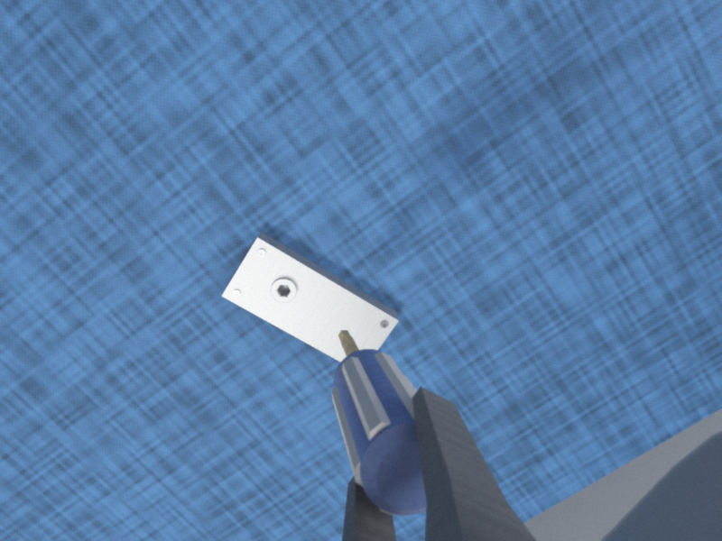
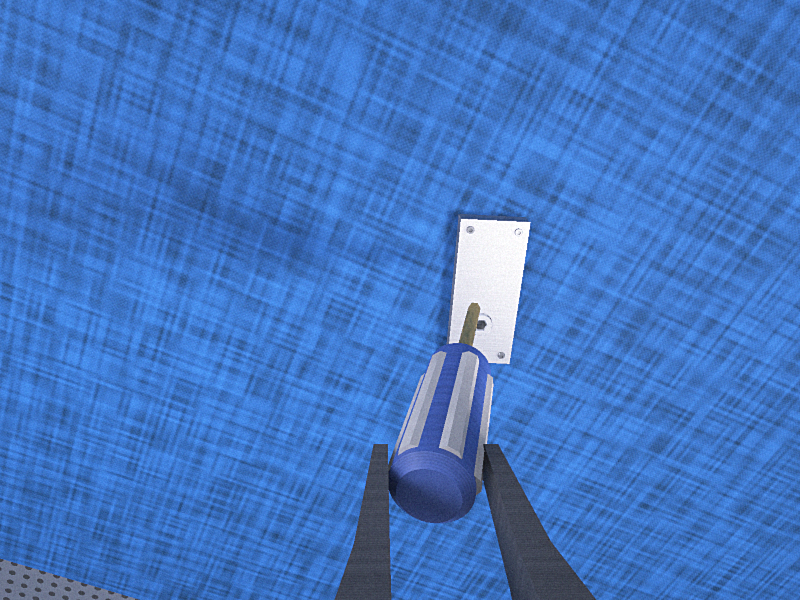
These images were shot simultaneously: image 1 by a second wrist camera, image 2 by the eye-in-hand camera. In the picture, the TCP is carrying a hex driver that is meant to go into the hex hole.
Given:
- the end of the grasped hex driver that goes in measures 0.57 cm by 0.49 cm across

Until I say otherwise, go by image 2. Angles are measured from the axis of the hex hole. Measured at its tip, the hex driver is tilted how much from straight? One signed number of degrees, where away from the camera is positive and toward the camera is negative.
+5°
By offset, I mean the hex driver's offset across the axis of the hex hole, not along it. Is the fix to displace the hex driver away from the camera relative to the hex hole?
Yes
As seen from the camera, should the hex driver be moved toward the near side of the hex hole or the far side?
far
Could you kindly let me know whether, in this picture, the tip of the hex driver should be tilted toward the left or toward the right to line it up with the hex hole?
The tip should be tilted toward the left.
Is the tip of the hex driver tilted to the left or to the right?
The tip is tilted to the right.
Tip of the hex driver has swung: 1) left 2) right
2
